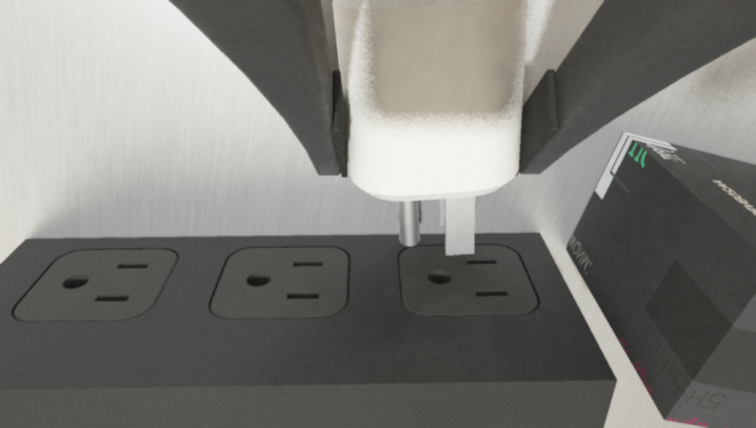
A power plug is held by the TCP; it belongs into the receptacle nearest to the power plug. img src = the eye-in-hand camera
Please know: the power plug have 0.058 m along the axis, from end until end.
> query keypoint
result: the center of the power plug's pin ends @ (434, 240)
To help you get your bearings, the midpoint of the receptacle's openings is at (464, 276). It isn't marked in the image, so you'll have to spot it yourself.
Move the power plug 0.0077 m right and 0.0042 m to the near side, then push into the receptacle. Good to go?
No. Swing the power plug's back end 4 deg right, pivoting on its tip. Then make that move, and slide it straight in.
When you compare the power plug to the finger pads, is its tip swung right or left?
Right
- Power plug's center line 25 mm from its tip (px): (432, 142)
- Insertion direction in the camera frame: [0.00, 0.87, 0.49]
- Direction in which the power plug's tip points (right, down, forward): [0.07, 0.87, 0.48]
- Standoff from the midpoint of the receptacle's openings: 0.0067 m
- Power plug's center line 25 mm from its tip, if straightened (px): (439, 142)
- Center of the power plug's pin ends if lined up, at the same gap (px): (466, 252)
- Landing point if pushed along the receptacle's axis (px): (433, 263)
